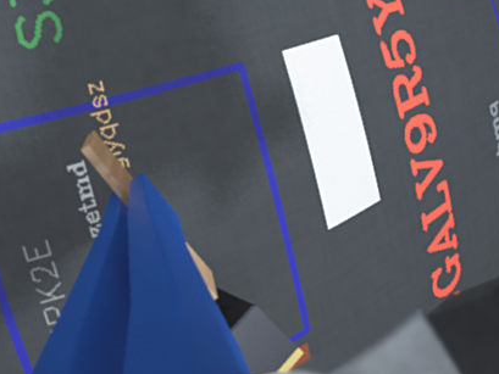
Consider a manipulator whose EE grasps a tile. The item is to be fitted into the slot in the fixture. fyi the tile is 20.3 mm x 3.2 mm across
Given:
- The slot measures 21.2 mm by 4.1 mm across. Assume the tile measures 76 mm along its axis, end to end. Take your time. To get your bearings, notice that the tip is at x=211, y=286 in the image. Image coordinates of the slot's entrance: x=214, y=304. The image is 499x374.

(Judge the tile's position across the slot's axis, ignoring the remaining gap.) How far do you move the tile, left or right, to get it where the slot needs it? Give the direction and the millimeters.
4.1 mm left
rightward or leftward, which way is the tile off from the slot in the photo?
rightward
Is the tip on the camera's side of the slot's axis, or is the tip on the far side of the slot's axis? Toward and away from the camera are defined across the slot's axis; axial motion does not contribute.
Camera's side
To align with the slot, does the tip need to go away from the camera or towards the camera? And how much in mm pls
Away, 7.4 mm
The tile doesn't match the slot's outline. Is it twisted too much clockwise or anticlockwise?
clockwise
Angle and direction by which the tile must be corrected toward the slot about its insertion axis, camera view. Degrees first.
26° counterclockwise
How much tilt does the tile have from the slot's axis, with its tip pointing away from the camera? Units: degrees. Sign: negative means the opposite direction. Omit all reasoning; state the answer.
0
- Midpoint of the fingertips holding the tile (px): x=144, y=205
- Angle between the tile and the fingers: 90 deg
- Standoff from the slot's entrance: 12.0 mm
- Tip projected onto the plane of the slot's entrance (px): x=228, y=304
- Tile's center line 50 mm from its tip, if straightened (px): x=129, y=198
